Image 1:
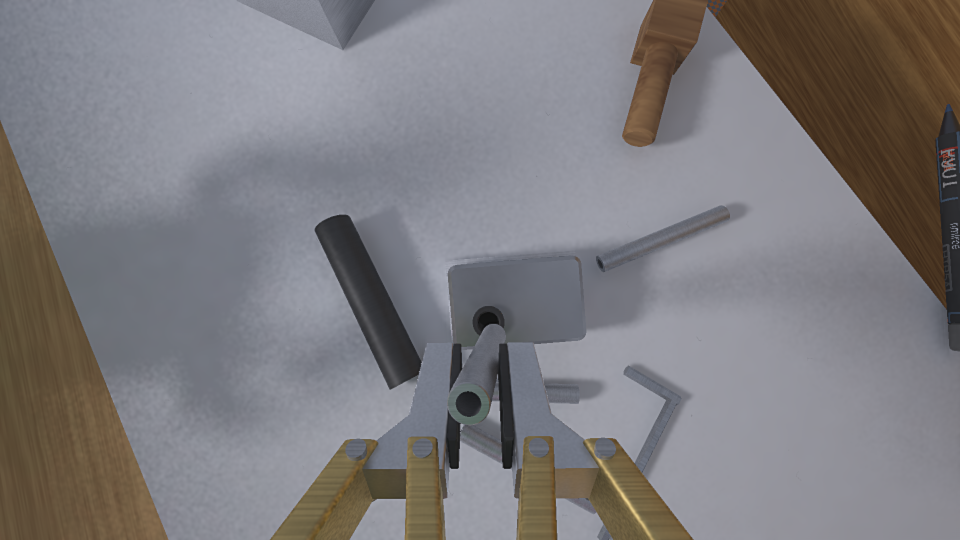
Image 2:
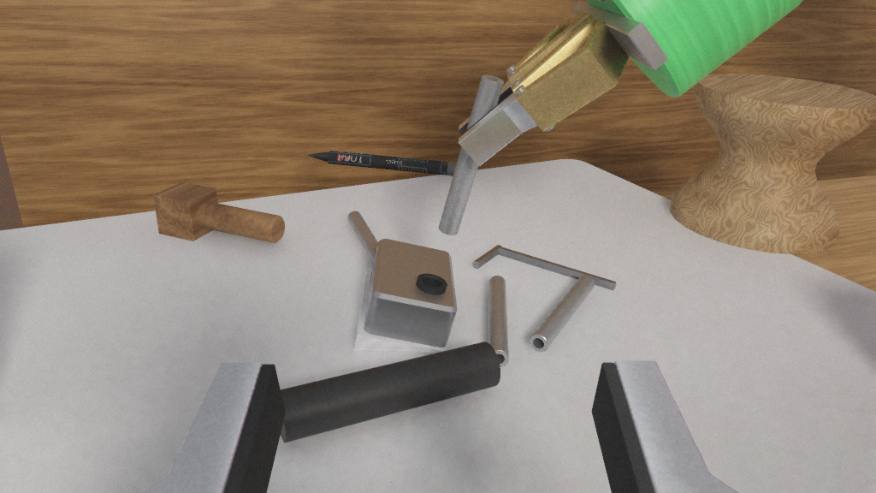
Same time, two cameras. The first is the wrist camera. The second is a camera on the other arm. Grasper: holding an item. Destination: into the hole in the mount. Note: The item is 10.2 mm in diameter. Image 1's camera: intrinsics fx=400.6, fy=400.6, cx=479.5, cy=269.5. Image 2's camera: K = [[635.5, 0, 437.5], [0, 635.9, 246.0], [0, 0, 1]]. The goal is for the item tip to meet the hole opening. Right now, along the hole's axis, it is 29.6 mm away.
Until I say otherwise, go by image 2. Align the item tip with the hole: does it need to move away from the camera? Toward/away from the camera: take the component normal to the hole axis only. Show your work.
Leading end at (448, 229), hole at (432, 281)
Gap along the axis ≈ 29.6 mm
Pushed straight in, it lands at (434, 280)
Its miss has a component of 1.4 px away from the camera
Scale that way ≈ 0.87 px/mm
Offset = 1.4 / 0.87 = 1.6 mm
Answer: no
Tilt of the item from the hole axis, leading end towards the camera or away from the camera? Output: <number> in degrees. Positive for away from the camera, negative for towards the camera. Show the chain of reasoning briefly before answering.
If it were straight, the item would be seen about 68° from end-on
It's seen about 62° from end-on
Its tail end leans 68 - 62 = 6° towards the camera, so its leading end points away from the camera
Answer: 6
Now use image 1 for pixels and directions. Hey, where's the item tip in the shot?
(493, 335)
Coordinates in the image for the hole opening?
(488, 322)
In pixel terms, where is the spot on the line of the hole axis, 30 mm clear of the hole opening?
(490, 333)
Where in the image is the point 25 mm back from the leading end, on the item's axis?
(488, 349)
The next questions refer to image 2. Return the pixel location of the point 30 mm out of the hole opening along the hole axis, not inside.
(446, 229)
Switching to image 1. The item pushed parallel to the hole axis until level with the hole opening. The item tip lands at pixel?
(491, 324)
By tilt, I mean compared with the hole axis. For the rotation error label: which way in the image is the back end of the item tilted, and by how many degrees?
Left, 6°
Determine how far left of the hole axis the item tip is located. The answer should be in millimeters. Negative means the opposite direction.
-1.6
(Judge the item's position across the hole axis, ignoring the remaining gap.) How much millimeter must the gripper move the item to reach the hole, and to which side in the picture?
1.6 mm to the left
